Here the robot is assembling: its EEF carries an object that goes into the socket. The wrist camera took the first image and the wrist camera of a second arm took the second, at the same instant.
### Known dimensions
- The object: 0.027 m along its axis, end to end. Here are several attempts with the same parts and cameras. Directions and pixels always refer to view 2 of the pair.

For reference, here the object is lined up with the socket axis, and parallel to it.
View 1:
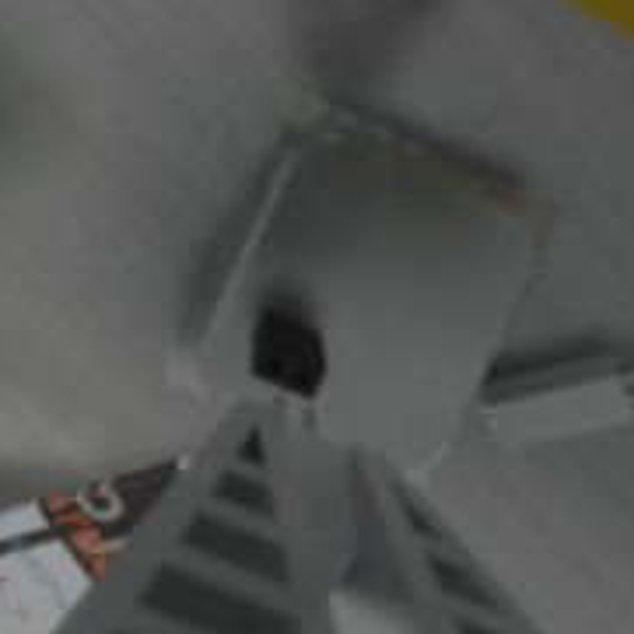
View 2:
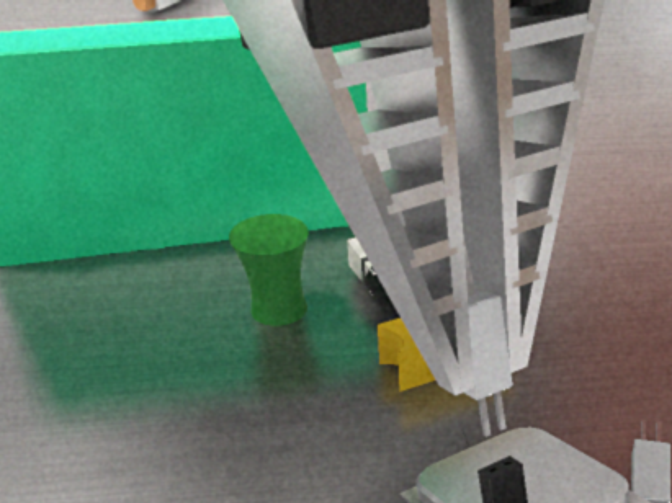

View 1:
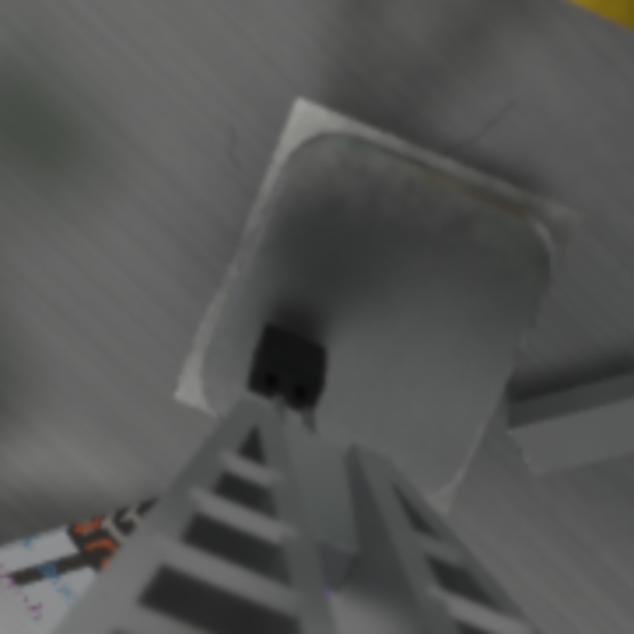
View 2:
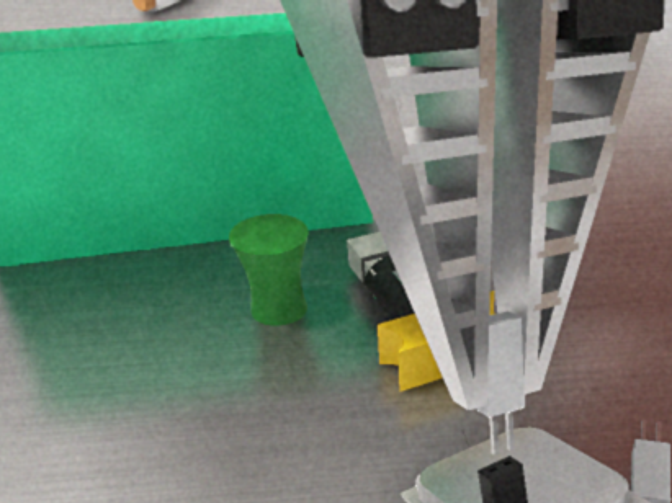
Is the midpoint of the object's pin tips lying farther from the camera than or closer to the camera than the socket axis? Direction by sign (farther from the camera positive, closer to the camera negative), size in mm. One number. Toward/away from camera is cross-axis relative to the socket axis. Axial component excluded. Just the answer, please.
0
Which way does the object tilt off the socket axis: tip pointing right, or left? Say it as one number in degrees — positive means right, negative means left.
-5
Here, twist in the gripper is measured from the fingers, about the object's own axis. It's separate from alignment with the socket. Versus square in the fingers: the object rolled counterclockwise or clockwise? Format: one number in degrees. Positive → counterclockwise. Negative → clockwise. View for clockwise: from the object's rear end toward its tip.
0
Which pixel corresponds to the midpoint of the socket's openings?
(499, 465)
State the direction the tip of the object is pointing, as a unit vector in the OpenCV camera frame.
[0.07, 0.92, 0.39]

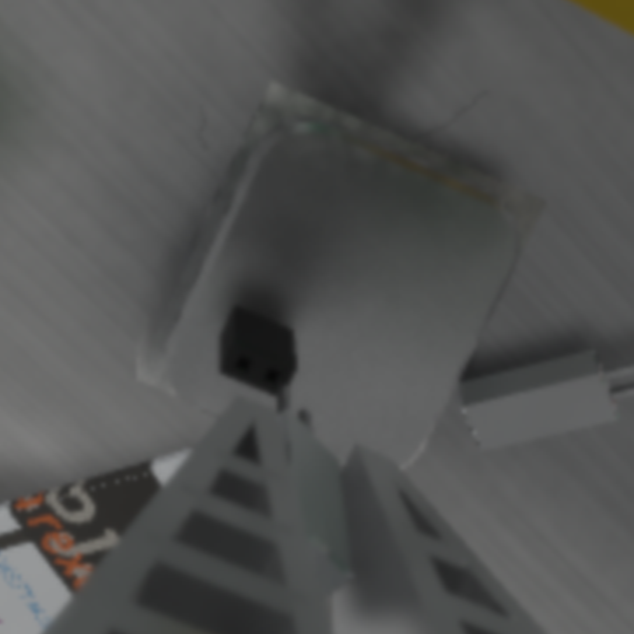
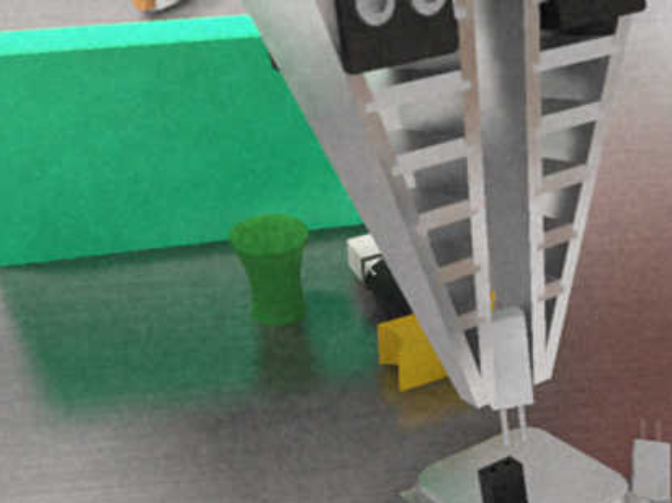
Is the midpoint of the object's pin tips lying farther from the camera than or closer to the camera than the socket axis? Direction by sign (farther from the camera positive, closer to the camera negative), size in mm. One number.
+2
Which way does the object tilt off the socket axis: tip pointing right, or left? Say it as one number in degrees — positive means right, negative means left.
-1
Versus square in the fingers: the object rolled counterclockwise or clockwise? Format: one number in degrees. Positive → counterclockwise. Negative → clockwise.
-25
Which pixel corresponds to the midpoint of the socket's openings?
(499, 465)
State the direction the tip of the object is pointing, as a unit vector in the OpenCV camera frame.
[0.13, 0.88, 0.46]

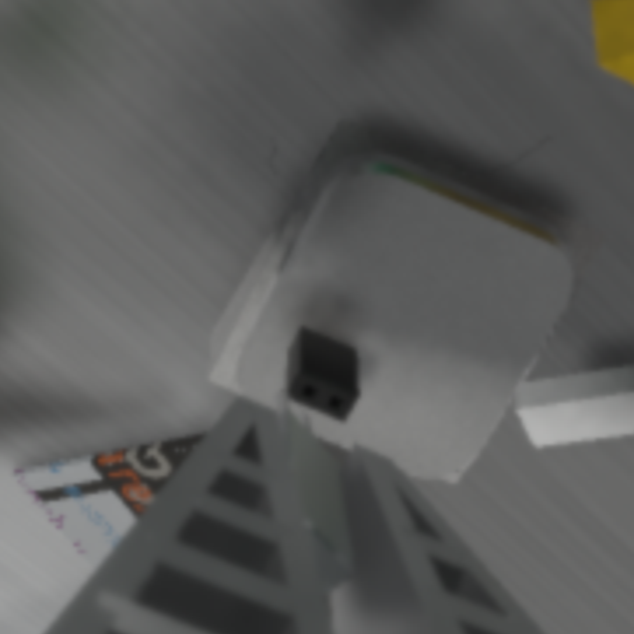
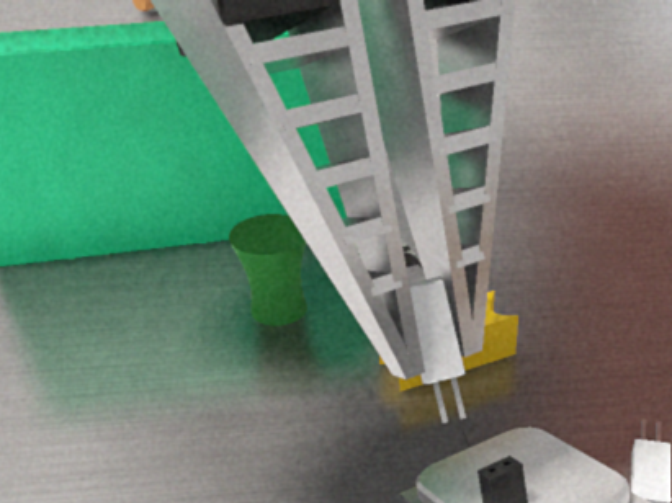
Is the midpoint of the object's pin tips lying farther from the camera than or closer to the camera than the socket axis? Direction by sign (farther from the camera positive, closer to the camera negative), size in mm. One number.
+1
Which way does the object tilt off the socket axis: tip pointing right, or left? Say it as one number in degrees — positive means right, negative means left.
+4
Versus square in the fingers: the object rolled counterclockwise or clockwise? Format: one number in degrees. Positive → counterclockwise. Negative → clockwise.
-25
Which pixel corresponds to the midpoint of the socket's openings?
(499, 465)
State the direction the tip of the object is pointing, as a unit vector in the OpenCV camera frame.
[0.22, 0.93, 0.31]

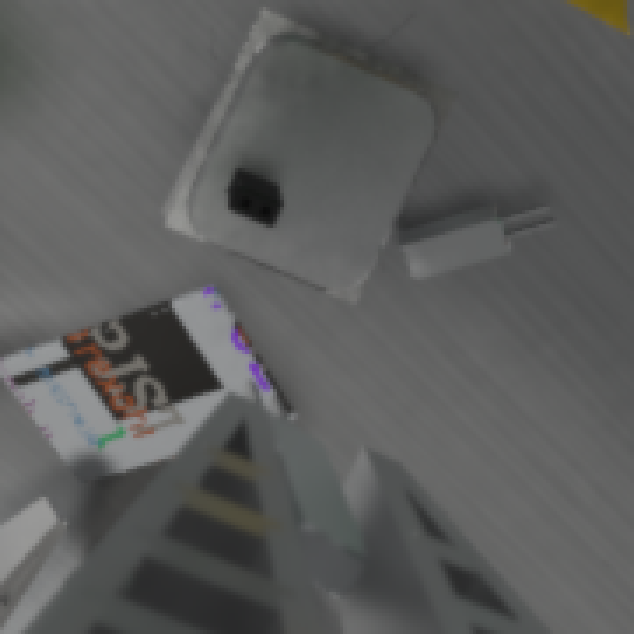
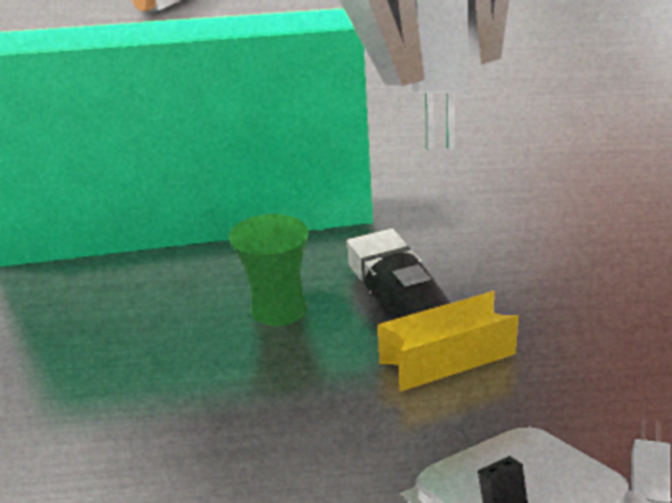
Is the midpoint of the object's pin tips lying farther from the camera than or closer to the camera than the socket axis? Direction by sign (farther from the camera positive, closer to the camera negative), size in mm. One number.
-2
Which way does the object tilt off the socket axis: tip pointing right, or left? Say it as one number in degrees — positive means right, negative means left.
-8
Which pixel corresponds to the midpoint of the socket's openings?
(499, 465)
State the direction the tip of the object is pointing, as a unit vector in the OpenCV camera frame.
[0.01, 0.93, 0.37]

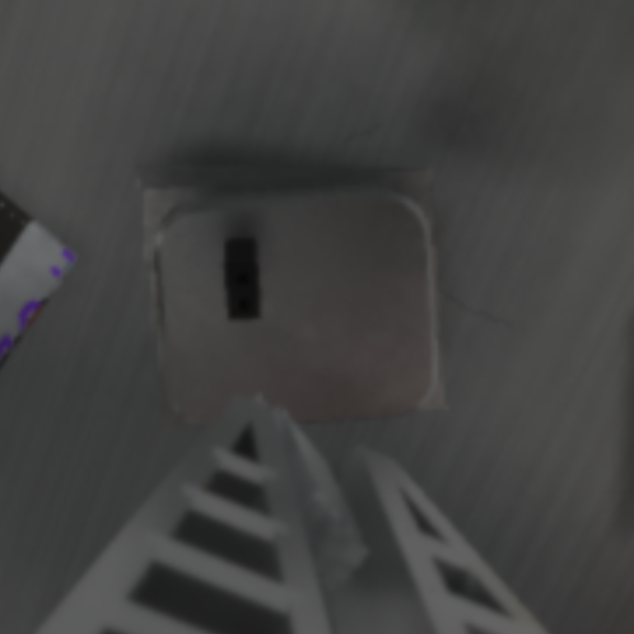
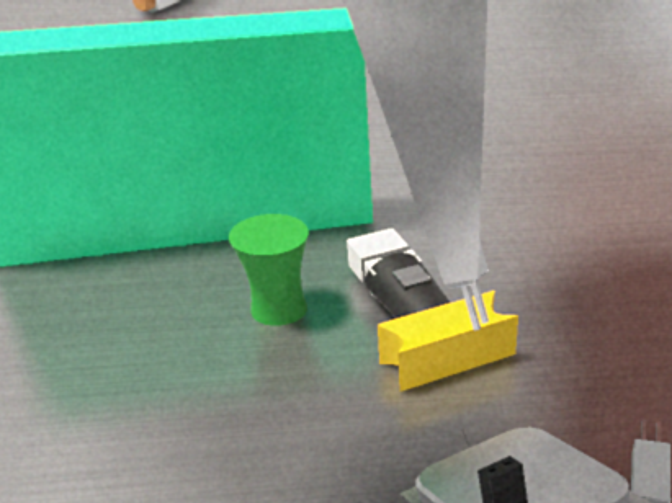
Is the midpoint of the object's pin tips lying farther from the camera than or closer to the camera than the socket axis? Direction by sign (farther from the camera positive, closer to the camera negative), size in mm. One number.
+3
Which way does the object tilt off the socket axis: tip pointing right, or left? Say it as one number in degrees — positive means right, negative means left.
+7
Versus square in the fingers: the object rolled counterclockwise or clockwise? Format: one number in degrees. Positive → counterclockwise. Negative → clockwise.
-29
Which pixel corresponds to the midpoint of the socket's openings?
(499, 465)
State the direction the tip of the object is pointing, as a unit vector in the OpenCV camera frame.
[0.28, 0.90, 0.32]
